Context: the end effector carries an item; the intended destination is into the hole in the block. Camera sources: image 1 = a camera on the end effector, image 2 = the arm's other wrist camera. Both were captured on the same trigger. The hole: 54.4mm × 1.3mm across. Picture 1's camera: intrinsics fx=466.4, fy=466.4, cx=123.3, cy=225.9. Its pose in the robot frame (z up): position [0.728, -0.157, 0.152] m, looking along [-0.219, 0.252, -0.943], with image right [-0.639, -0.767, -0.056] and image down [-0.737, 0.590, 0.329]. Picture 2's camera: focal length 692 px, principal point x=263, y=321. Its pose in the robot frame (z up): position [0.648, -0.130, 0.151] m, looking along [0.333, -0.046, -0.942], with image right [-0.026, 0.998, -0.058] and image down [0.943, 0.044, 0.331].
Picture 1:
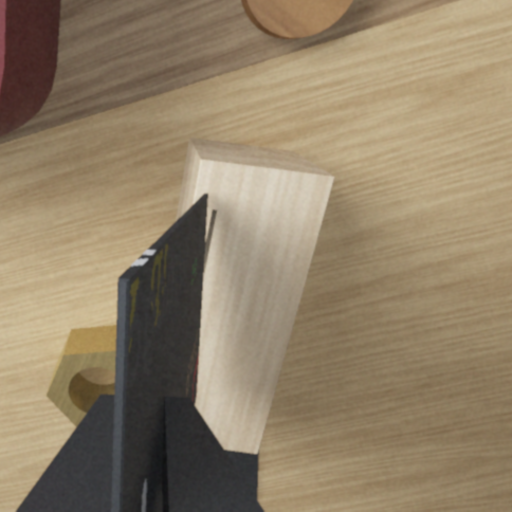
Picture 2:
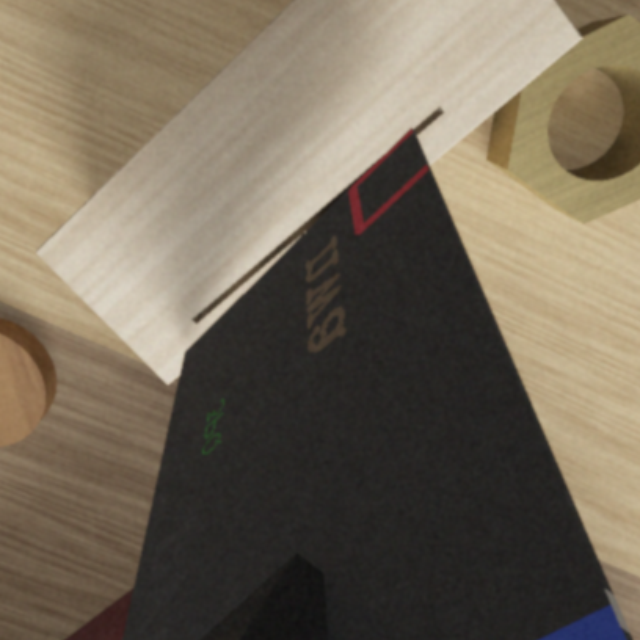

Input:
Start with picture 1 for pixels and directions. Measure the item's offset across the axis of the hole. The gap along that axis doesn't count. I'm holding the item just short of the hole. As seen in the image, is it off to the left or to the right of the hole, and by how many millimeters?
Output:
To the right, 1.4 mm
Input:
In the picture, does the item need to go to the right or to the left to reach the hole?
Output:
It needs to go to the left.
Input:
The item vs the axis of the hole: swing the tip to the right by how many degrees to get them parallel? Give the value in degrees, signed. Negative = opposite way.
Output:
-8
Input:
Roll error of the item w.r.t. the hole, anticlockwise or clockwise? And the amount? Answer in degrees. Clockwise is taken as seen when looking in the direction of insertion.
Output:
Anticlockwise, 7°
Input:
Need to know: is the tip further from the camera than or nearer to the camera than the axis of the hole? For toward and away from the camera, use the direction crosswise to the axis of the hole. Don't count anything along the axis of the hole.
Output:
Nearer
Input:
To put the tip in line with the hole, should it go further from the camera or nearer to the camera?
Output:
Further
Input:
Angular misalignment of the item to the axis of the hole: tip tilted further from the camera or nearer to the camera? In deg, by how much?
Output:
Further, 13°
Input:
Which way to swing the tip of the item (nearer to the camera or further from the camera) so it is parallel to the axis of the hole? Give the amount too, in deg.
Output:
Nearer, 13°
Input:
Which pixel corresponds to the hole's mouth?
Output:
x=196, y=303
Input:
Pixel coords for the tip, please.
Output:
x=200, y=297
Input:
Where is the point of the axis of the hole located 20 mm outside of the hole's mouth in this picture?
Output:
x=204, y=344
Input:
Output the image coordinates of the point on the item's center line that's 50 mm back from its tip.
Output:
x=174, y=389
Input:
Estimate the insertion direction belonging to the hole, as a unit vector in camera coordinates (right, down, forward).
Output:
[0.06, -0.33, 0.94]
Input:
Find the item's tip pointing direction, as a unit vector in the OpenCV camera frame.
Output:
[0.24, -0.14, 0.96]
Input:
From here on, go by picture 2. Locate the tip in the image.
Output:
x=287, y=252
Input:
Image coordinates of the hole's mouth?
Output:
x=310, y=222
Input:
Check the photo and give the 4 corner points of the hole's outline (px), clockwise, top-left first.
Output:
x=195, y=316, x=434, y=110, x=439, y=116, x=200, y=321
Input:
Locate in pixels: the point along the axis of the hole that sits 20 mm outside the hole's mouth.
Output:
x=311, y=250
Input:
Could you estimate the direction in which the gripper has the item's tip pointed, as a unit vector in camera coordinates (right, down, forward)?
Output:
[0.04, -0.57, 0.82]
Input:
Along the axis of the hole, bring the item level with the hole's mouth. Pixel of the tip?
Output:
x=288, y=243
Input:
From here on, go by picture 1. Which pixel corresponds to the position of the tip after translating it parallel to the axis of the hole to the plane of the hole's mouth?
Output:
x=198, y=286
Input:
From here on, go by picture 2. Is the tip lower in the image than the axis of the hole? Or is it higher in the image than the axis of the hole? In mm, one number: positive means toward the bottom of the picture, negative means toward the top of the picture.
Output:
3.7
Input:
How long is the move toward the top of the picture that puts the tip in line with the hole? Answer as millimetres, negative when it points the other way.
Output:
3.7
